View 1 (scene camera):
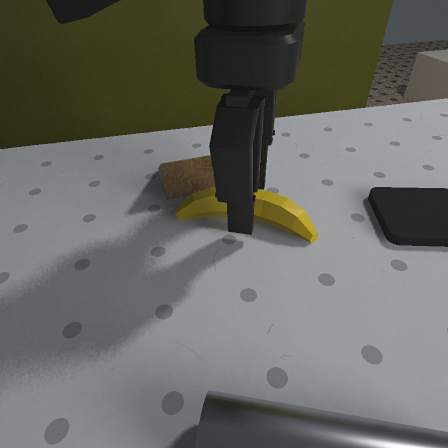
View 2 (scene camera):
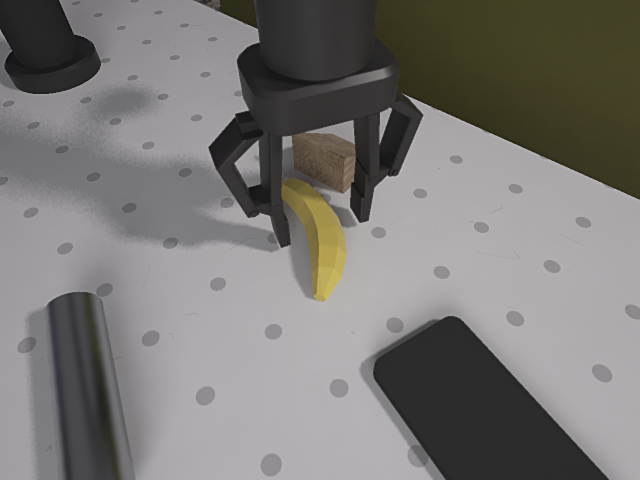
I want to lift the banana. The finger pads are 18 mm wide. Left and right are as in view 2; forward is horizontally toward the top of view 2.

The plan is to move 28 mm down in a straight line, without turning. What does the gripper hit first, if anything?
The table
